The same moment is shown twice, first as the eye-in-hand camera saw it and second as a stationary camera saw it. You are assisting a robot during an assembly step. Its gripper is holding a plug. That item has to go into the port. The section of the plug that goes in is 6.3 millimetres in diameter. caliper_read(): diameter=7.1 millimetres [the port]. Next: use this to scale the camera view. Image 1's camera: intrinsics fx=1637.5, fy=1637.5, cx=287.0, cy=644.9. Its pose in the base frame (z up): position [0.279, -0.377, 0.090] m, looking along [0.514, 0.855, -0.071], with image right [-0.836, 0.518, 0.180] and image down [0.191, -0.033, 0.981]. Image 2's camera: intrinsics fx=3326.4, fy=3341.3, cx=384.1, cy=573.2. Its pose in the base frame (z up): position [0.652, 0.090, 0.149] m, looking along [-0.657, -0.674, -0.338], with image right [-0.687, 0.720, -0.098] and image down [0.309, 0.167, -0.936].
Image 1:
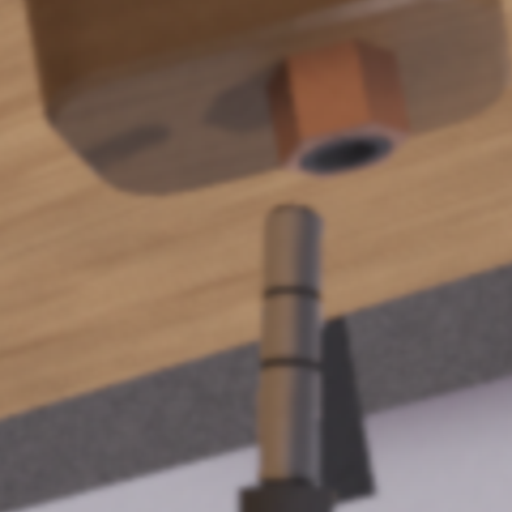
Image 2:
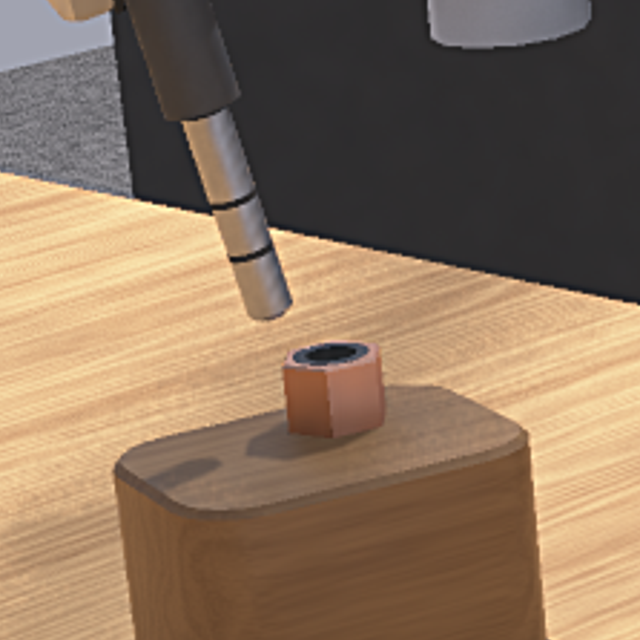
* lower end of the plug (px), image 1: [293, 210]
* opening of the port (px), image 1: [346, 154]
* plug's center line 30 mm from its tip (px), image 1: [286, 491]
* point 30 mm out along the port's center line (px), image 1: [397, 424]
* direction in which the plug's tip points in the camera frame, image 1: [0.02, -1.00, 0.07]
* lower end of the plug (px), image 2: [272, 315]
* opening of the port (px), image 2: [330, 354]
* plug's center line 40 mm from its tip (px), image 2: [178, 33]
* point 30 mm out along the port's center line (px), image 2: [307, 134]
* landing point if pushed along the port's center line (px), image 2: [277, 357]
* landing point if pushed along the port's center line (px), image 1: [283, 157]
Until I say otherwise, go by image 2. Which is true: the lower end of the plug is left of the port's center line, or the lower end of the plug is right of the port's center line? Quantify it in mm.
left, 7.2 mm
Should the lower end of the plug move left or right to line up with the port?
right
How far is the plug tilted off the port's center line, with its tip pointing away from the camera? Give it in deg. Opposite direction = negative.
+3
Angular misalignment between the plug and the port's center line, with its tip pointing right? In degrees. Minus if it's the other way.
+12
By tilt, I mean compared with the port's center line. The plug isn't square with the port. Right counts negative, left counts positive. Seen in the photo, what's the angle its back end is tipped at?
12°
